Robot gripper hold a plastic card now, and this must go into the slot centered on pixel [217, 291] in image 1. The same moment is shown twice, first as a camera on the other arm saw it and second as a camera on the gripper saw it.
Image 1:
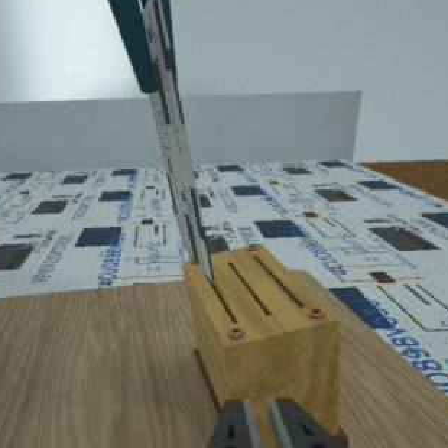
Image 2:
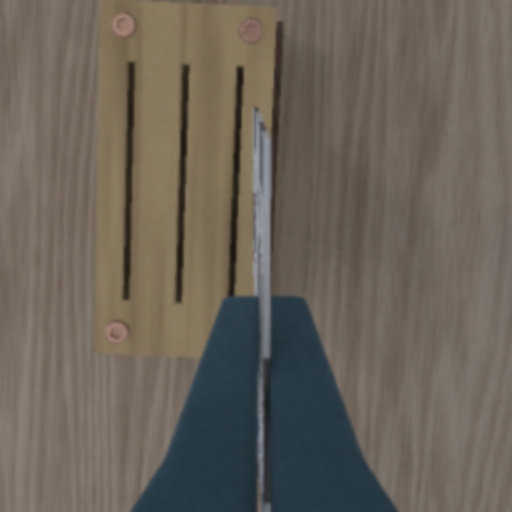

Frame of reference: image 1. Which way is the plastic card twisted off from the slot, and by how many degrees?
Counterclockwise, 2.5°
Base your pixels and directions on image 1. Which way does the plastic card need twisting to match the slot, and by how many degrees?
Clockwise, 2.5°
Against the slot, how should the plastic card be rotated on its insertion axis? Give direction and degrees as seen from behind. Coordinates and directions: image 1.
Clockwise 2.5°
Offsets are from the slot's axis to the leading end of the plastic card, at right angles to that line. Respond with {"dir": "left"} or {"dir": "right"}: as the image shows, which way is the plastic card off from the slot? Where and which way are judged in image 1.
{"dir": "left"}
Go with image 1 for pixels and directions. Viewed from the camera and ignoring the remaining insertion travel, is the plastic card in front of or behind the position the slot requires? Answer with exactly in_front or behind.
behind
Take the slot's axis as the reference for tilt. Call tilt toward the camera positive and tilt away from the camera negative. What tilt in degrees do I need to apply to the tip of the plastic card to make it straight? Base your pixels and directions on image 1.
-3.2°
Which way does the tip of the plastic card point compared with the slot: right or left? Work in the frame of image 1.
Right
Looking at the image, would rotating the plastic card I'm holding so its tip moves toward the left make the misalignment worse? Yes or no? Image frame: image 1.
No
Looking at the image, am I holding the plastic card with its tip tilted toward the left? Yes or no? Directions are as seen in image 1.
No
